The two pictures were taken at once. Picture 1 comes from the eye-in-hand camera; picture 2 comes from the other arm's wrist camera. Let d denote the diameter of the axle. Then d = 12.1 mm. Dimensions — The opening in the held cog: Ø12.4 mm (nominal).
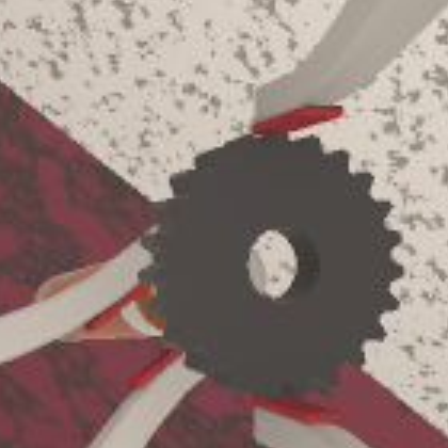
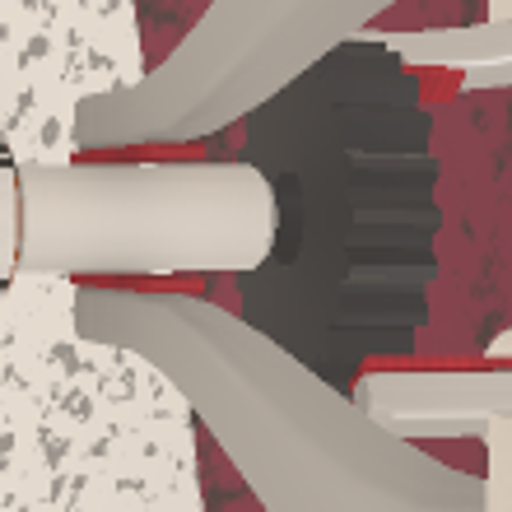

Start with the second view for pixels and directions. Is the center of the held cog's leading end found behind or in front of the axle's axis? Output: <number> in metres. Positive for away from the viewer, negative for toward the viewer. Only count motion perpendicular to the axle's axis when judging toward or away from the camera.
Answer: +0.003

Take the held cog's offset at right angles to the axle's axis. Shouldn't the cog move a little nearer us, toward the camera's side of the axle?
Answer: Yes

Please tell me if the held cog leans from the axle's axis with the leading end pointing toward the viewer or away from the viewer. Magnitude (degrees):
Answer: 6° away

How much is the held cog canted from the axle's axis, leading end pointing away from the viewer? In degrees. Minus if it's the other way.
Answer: +6

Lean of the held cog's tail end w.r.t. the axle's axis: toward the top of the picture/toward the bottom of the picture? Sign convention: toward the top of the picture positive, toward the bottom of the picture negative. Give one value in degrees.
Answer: -1

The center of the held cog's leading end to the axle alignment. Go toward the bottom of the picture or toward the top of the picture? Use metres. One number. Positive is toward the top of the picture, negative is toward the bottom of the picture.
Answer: 0.000

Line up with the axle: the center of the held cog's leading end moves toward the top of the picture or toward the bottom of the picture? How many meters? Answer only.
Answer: 0.000 m
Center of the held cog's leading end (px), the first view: (262, 265)
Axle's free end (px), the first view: (238, 277)
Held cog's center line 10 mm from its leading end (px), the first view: (283, 265)
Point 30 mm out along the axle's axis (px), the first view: (314, 264)
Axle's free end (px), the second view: (259, 217)
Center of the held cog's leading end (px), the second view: (286, 218)
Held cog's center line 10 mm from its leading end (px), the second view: (363, 220)
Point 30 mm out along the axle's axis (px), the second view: (477, 217)
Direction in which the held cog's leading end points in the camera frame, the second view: [-0.98, -0.02, -0.17]
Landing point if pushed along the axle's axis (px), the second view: (249, 218)
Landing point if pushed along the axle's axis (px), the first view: (251, 267)

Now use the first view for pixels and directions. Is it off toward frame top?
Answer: Yes
